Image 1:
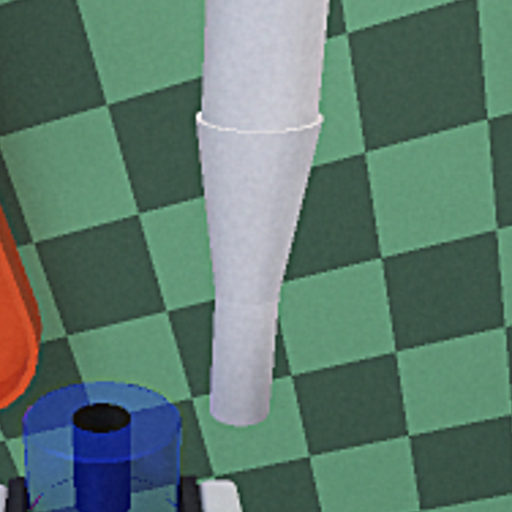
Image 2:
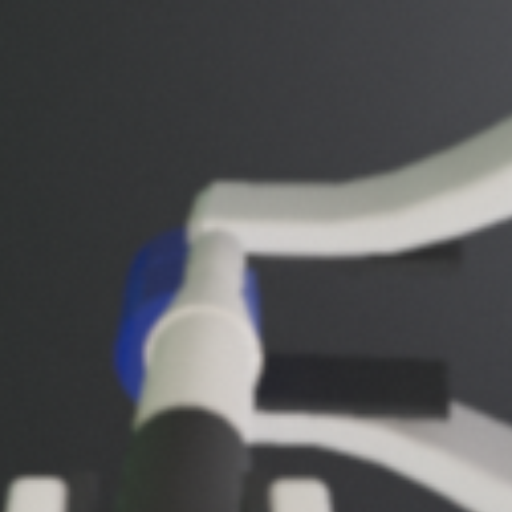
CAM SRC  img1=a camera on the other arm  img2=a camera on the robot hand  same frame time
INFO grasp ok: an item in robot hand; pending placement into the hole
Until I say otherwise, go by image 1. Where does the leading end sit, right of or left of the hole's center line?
Right
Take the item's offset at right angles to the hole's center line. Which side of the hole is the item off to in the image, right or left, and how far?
Right, 15.3 mm
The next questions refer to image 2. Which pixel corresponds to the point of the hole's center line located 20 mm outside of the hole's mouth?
[181, 430]
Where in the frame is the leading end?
[217, 253]
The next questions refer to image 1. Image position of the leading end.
[239, 412]
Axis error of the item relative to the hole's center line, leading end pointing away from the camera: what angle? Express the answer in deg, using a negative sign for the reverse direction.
-2
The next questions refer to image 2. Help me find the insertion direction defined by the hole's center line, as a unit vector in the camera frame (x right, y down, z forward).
[0.08, -0.49, 0.87]
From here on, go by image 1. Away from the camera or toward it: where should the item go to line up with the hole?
Away from it
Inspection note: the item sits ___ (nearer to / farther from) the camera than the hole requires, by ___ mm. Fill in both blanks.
Nearer to, 2.7 mm
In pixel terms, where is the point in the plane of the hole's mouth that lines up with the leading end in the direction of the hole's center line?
[237, 432]
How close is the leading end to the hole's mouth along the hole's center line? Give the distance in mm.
2.5 mm
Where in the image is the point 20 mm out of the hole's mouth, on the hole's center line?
[99, 249]
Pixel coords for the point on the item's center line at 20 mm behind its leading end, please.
[251, 233]
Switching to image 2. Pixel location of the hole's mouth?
[186, 358]
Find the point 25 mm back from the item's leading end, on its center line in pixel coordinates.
[205, 335]
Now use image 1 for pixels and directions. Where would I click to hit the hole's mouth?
[101, 417]
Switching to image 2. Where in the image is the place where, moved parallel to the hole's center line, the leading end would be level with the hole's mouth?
[217, 245]
